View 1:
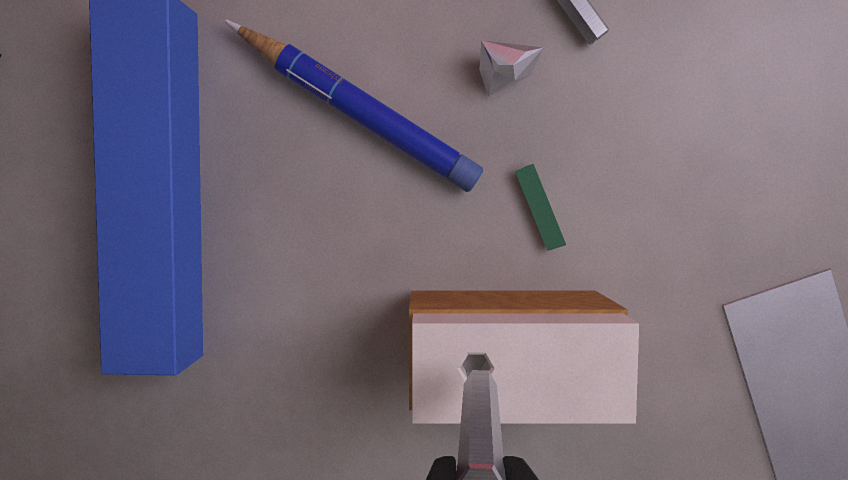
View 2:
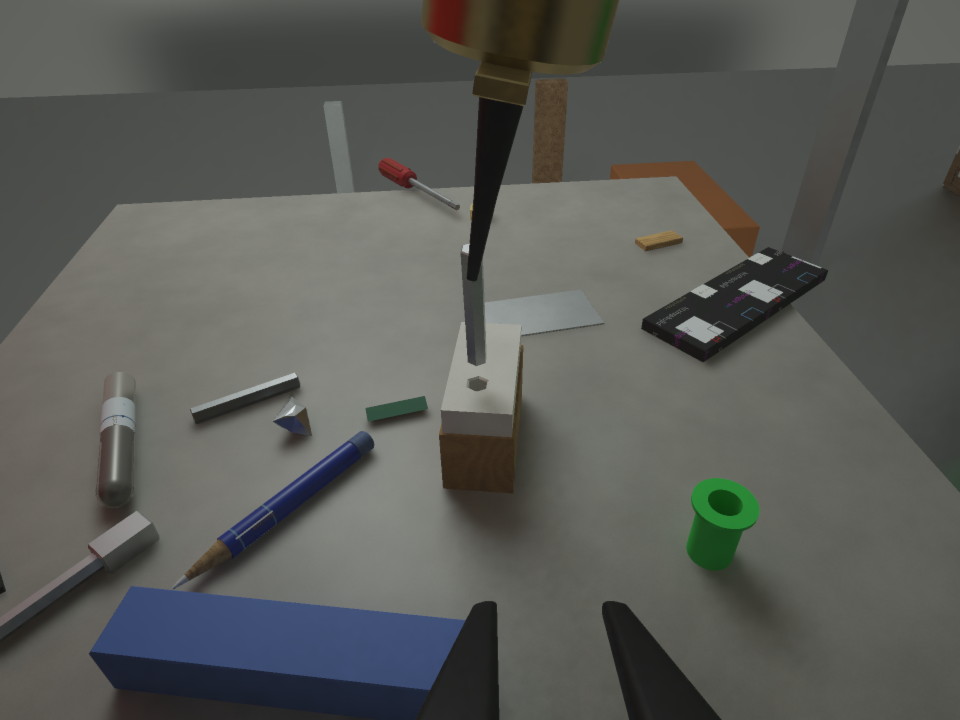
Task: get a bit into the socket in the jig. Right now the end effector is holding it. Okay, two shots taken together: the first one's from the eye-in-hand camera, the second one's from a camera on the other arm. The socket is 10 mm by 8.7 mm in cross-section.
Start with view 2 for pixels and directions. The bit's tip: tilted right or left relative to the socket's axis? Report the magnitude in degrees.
Right, 1°
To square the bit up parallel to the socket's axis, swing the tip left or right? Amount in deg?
Left, 1°
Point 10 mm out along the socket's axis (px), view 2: [477, 367]
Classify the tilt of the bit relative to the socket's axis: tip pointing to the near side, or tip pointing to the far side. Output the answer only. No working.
Far side
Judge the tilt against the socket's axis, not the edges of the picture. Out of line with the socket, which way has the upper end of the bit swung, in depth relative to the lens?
Toward the lens
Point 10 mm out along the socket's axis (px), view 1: [478, 378]
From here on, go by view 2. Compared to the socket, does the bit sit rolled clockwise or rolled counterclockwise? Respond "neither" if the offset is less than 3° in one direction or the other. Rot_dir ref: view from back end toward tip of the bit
neither
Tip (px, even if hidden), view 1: [480, 383]
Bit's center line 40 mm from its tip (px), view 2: [473, 291]
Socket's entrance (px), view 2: [477, 383]
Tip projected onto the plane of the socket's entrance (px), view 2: [477, 383]
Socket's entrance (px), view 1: [475, 368]
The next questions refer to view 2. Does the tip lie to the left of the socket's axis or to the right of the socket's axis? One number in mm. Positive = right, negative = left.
0.1
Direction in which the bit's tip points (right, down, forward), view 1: [0.09, -0.08, 0.99]
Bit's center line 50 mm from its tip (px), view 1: [480, 459]
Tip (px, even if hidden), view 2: [477, 360]
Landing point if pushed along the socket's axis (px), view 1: [475, 368]
